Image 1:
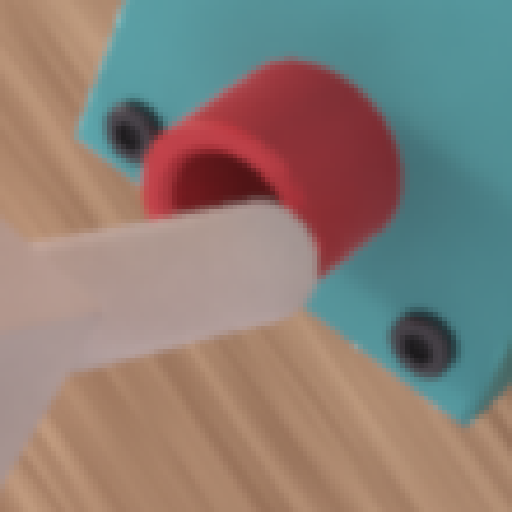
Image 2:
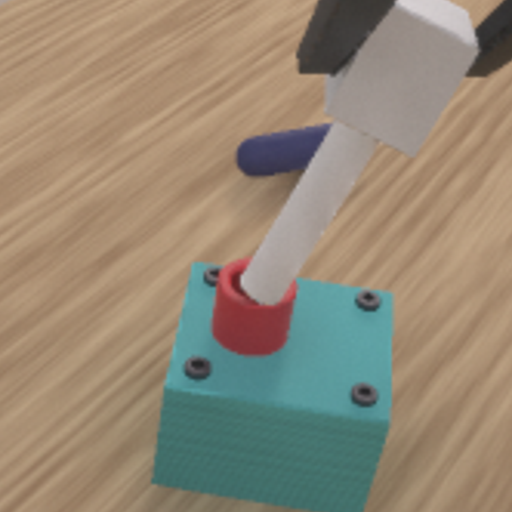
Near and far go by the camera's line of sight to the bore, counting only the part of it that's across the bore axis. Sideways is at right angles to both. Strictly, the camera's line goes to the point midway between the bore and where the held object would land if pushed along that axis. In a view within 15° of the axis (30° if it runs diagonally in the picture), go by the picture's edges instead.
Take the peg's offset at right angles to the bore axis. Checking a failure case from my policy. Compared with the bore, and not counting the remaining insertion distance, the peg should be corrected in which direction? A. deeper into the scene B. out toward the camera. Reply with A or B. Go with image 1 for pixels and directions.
A
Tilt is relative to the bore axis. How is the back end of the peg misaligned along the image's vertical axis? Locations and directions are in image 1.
Tilted up
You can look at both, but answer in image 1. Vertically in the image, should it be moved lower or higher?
Higher
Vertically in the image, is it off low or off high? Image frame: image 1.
Low
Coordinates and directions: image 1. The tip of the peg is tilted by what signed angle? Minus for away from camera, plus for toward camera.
-17°
